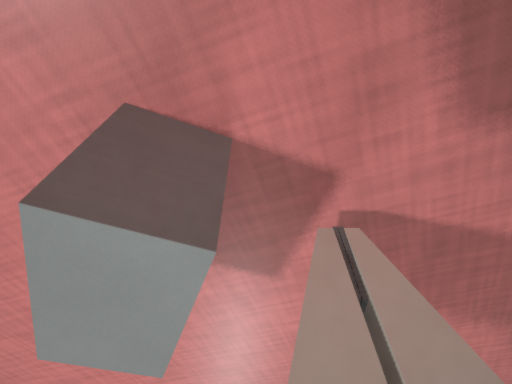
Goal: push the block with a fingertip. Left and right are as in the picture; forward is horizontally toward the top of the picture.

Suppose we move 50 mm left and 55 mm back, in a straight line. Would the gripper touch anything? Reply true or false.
false

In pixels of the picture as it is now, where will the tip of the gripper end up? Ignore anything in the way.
(199, 331)

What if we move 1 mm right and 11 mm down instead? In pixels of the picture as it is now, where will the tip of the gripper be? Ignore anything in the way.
(329, 219)

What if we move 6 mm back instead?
(331, 254)

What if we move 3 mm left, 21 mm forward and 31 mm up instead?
(370, 280)
